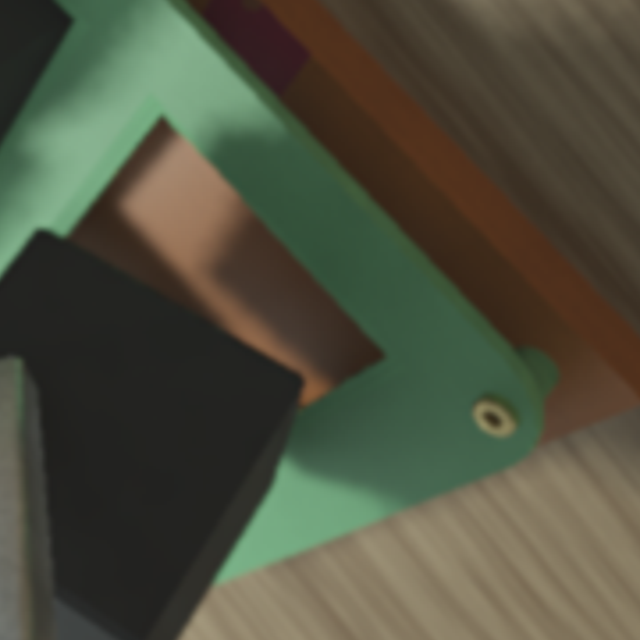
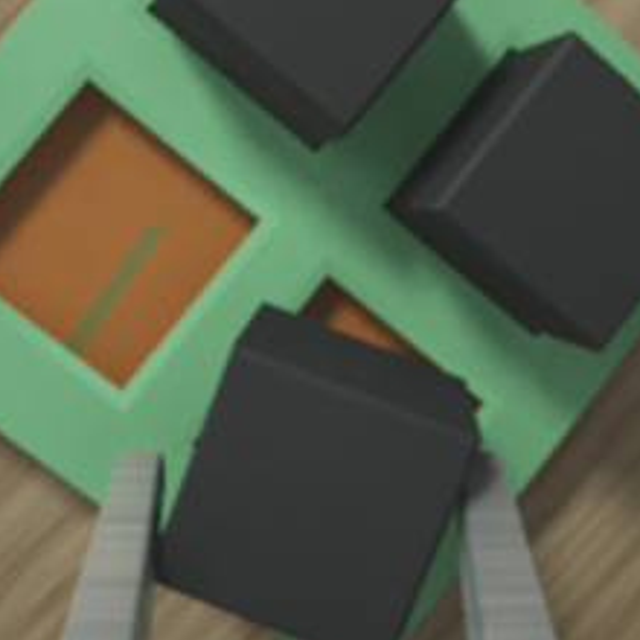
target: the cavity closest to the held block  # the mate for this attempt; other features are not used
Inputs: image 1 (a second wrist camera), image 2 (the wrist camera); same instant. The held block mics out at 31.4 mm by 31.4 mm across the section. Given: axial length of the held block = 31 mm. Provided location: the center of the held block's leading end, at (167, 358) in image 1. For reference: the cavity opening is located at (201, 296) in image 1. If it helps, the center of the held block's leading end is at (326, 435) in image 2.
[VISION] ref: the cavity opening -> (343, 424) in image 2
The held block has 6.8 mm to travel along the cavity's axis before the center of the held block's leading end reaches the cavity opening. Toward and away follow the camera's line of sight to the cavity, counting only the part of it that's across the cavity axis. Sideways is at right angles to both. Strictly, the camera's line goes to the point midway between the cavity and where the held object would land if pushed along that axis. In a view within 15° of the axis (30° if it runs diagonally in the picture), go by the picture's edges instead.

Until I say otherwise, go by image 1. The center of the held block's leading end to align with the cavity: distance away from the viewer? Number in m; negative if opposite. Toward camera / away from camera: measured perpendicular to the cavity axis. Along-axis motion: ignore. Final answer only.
-0.0030
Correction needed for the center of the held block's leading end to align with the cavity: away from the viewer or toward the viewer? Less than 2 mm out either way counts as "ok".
toward
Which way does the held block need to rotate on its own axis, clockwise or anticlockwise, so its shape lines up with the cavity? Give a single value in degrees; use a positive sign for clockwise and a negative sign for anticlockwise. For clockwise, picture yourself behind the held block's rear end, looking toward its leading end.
18.8
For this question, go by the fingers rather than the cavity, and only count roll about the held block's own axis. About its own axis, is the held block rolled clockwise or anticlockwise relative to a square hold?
clockwise
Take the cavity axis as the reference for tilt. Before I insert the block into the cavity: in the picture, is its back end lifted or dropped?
Dropped
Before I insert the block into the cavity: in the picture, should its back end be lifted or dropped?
Lifted
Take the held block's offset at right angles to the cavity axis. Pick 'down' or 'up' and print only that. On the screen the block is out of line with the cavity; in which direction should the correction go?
up
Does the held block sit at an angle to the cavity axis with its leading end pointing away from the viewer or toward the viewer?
toward
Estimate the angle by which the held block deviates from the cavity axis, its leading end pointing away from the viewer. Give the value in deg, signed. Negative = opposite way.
-8.4
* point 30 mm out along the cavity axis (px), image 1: (13, 470)
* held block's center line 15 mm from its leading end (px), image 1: (91, 467)
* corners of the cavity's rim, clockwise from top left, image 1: (156, 116), (384, 361), (238, 448), (55, 245)
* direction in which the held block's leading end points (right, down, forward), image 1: [0.56, -0.73, 0.40]
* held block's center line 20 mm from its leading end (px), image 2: (316, 482)
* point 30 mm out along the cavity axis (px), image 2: (388, 477)
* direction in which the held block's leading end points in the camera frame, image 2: [0.06, -0.11, 0.99]
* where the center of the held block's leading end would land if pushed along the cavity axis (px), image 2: (318, 425)
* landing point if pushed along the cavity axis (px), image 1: (205, 322)
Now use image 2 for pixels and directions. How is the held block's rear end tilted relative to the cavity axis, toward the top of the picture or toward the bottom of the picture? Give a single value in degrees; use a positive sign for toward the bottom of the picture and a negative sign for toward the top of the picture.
3.8
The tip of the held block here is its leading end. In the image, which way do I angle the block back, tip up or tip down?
Tip down
